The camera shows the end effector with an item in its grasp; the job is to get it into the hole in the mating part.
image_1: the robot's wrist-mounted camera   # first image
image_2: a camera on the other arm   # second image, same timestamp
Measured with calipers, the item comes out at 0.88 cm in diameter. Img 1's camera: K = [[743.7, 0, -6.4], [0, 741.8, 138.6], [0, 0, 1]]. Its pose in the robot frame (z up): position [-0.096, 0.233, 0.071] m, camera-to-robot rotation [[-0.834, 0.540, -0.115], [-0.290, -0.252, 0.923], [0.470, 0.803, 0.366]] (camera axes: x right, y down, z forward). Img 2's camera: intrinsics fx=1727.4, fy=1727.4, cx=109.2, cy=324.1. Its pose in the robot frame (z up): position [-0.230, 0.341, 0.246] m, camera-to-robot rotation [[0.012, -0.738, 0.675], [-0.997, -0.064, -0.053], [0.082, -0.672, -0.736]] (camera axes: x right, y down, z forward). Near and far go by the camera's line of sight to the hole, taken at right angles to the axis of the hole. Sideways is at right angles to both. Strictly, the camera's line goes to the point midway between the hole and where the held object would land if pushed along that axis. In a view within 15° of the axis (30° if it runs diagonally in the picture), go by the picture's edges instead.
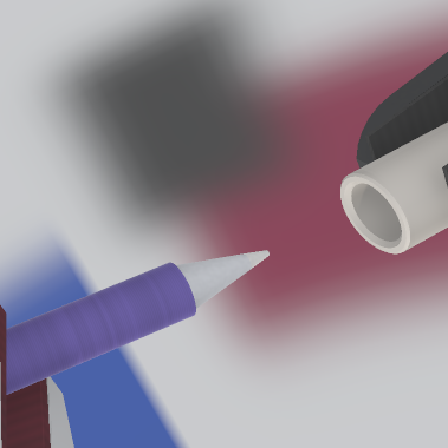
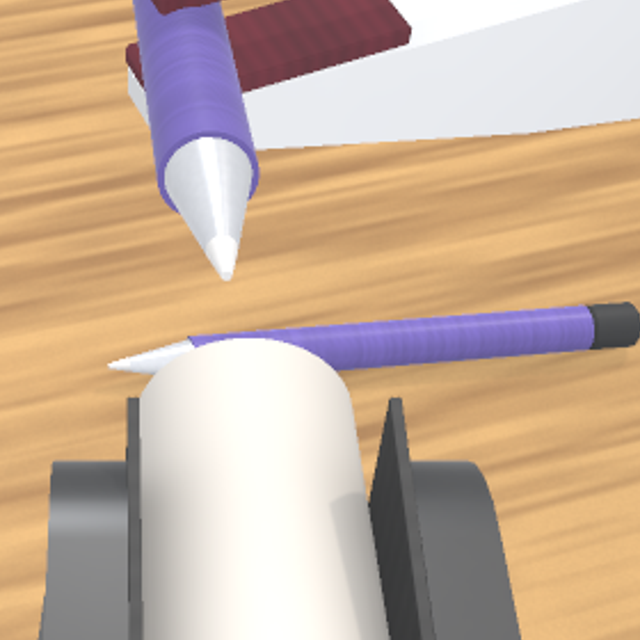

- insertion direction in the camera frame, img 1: [0.89, -0.42, 0.16]
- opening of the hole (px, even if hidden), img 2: (243, 417)
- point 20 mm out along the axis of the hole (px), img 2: (227, 241)
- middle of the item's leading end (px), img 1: (267, 252)
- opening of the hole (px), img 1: (371, 214)

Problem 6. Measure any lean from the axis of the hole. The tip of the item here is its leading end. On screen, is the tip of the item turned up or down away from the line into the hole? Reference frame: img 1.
down

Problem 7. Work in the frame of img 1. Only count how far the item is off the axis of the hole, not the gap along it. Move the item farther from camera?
Yes
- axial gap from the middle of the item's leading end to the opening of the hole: 20 mm
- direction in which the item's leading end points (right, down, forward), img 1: [0.93, -0.34, 0.16]
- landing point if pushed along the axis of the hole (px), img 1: (369, 197)
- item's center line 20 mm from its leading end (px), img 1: (155, 299)
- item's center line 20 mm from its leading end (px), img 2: (203, 151)
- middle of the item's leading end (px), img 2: (226, 276)
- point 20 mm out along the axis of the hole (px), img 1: (271, 269)
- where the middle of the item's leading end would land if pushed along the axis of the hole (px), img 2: (241, 453)
